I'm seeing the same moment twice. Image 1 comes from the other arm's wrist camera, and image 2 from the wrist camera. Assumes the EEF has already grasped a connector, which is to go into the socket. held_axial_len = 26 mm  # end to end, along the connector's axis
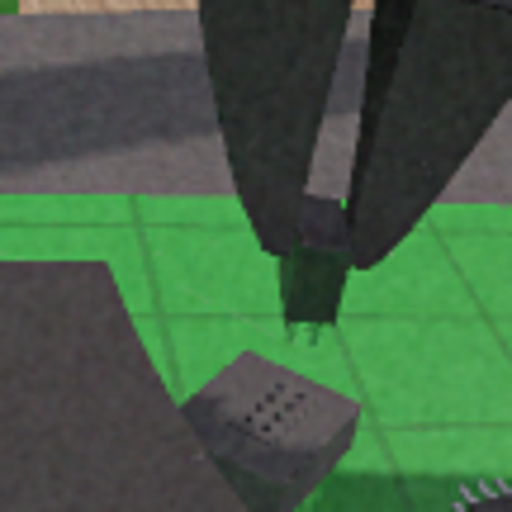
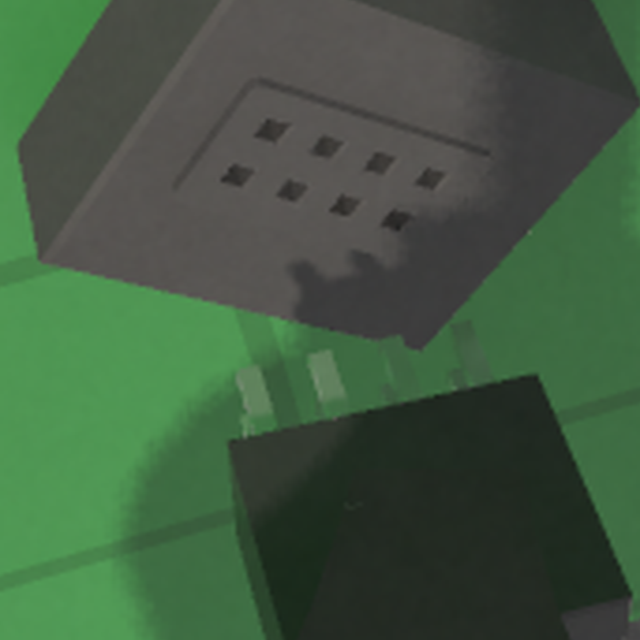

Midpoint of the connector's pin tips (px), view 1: (297, 322)
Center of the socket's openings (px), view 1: (273, 406)
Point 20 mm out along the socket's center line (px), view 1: (287, 335)
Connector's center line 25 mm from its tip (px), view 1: (320, 226)
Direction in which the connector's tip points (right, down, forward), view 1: [-0.08, 0.81, 0.58]
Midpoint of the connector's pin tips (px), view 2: (355, 374)
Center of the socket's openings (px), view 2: (336, 180)
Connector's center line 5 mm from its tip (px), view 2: (374, 428)
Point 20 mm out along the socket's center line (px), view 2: (401, 373)
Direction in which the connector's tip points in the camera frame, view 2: [-0.29, -0.73, 0.62]
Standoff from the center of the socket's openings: 21 mm
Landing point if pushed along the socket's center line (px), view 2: (290, 166)
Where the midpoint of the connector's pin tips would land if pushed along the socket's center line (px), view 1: (282, 397)
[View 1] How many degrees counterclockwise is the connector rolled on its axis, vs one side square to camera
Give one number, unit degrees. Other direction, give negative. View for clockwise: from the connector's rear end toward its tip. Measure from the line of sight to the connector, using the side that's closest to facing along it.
12.5
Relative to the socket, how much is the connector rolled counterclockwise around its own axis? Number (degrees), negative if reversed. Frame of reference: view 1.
33.8
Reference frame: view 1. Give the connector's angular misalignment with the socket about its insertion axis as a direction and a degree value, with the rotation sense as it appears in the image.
anticlockwise 33.8 deg
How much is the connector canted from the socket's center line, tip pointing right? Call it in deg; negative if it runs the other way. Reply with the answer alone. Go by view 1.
-2.0
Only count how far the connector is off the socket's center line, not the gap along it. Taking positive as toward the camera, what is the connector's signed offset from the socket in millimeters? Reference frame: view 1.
-4 mm
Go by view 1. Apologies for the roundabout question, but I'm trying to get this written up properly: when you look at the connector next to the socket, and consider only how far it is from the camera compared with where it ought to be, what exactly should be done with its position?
Move it closer to the camera
